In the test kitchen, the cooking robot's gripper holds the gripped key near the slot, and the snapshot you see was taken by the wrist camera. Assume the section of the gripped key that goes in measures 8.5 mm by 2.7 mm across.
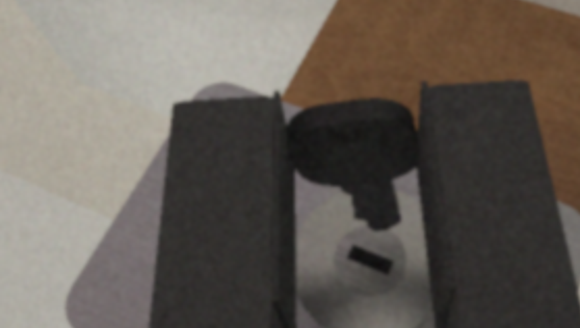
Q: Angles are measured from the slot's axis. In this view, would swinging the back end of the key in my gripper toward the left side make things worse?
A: Yes
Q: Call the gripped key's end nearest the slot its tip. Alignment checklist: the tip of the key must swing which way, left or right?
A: left
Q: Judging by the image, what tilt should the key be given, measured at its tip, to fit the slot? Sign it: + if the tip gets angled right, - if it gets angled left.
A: -5°
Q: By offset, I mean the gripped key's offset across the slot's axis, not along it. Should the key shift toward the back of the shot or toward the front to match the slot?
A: Toward the front
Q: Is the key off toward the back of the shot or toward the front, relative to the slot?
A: Toward the back
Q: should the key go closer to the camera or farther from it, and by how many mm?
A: closer to the camera, 3.7 mm
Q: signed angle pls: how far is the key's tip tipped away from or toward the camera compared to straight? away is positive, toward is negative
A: -3°
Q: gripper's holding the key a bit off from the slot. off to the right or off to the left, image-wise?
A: to the right
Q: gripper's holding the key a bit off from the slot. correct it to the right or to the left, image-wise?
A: to the left
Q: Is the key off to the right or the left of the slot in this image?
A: The right
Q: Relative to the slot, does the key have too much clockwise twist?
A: No.
